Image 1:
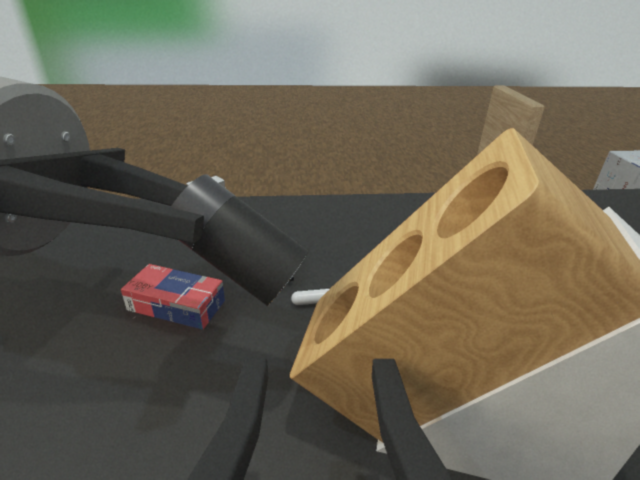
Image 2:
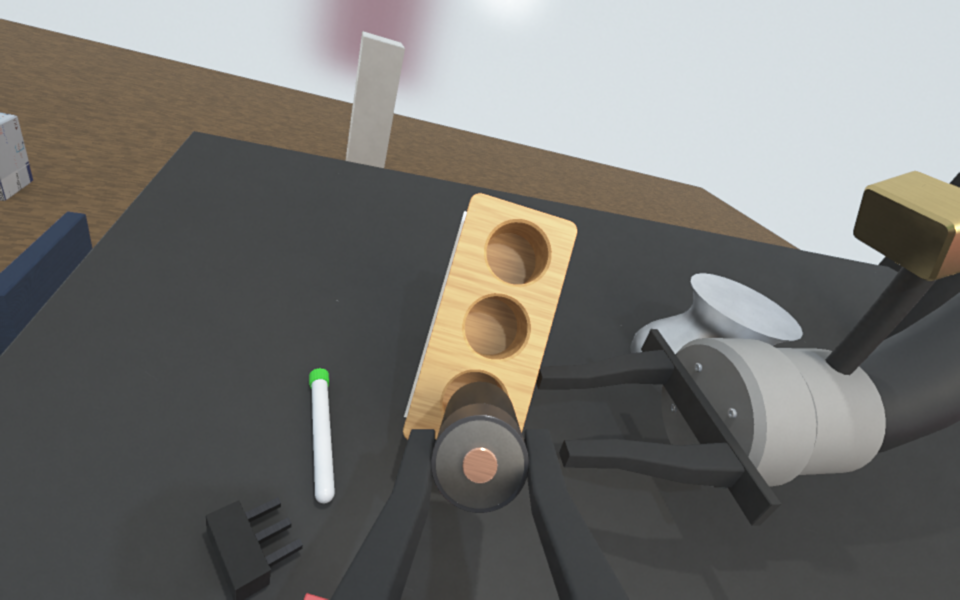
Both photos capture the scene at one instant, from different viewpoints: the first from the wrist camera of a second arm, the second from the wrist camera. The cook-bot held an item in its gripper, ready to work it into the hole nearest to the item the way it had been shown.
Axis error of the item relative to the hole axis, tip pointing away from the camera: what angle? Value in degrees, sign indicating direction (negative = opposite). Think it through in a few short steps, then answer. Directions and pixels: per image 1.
If it were straight, the item would be seen about 81° from end-on
It's seen about 87° from end-on
Its back end leans 87 - 81 = 6° away from the camera, so its tip points towards the camera
=> -6
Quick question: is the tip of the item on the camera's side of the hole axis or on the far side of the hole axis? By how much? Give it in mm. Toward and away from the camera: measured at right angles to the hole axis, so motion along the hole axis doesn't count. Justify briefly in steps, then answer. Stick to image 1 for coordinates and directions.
Tip at [288, 278], hole at [334, 312]
Gap along the axis ≈ 28.4 mm
Pushed straight in, it lands at [333, 312]
Its miss has a component of 0.0 px away from the camera
Scale that way ≈ 0.58 px/mm
Offset = 0.0 / 0.58 = 0.0 mm
=> 0.0 mm
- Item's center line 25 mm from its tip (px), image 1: [246, 247]
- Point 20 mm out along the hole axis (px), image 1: [302, 288]
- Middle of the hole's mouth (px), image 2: [475, 404]
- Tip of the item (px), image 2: [479, 416]
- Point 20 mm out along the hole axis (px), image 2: [478, 412]
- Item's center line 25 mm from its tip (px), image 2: [479, 432]
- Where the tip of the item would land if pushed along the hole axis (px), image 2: [474, 404]
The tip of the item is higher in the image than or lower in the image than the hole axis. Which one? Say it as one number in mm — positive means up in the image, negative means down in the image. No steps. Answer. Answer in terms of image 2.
-0.1
